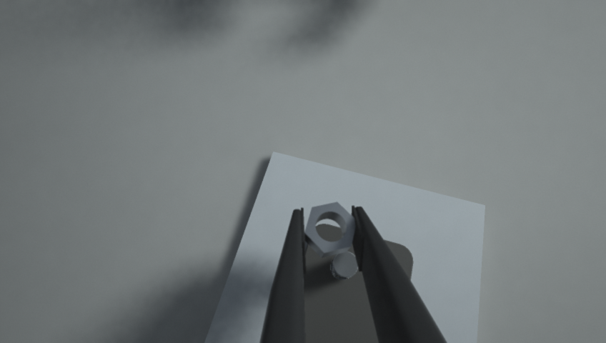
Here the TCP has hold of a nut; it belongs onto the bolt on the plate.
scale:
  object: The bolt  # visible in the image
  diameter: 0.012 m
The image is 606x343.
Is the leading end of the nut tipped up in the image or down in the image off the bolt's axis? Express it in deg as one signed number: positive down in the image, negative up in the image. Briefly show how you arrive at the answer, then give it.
Leading end at (327, 233)
10 mm back along its center line: (330, 226)
If it were straight, that would be at (329, 228)
The difference has a component of 1.6 px up in the image
At about 2.46 px/mm, that's 1.6 / 2.46 = 0.7 mm
Its tail end leans asin(0.7 / 10) = 4° that way, so its leading end points down in the image
Answer: 4
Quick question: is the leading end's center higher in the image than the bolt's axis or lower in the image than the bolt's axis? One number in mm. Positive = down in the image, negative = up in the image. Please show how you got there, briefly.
Leading end at (327, 233), bolt at (345, 263)
Gap along the axis ≈ 11.6 mm
Pushed straight on, it lands at (326, 238)
Its miss has a component of 25.9 px up in the image
Scale that way ≈ 2.22 px/mm
Offset = 25.9 / 2.22 = 11.7 mm
Answer: -11.7
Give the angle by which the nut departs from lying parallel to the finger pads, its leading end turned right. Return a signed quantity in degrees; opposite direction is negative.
-5
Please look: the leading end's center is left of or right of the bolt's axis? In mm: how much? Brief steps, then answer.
Leading end at (327, 233), bolt at (345, 263)
Gap along the axis ≈ 11.6 mm
Pushed straight on, it lands at (326, 238)
Its miss has a component of 18.6 px left
Scale that way ≈ 2.17 px/mm
Offset = 18.6 / 2.17 = 8.6 mm
Answer: left, 8.6 mm
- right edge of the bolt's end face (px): (358, 263)
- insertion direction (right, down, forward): [0.01, 0.39, 0.92]
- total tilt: 6°
